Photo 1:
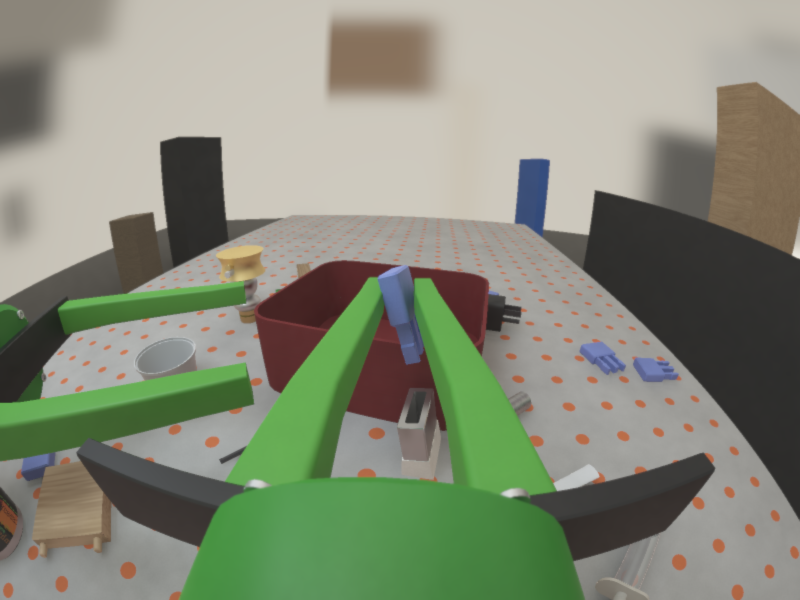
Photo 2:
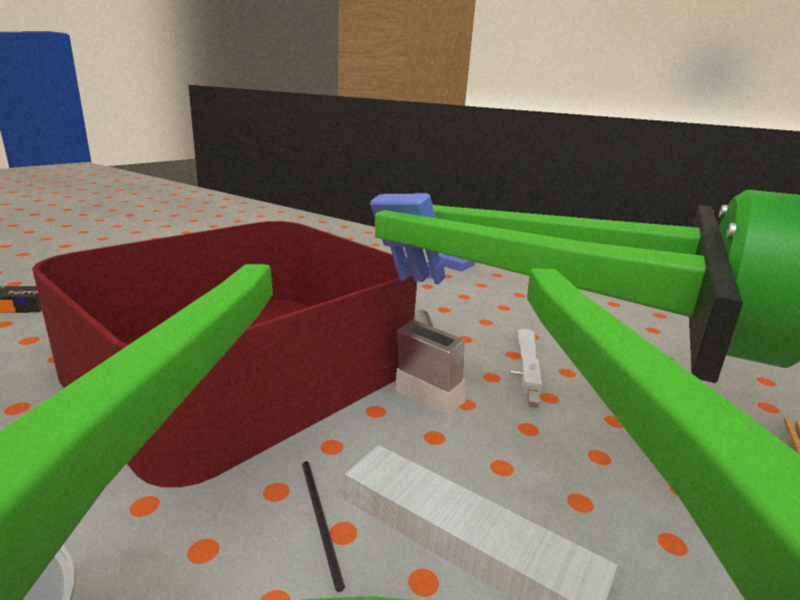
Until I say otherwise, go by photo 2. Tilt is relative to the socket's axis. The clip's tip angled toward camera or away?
away
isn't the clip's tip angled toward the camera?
no
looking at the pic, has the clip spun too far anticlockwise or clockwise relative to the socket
anticlockwise
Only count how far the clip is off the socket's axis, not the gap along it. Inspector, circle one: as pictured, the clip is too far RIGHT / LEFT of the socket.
Left
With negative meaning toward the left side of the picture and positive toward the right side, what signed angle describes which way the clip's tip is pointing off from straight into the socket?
+14°
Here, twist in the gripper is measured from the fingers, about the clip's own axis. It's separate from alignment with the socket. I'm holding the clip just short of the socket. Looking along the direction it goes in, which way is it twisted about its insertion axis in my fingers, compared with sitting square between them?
Clockwise
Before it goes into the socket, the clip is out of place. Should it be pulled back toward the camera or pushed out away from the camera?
Pulled back
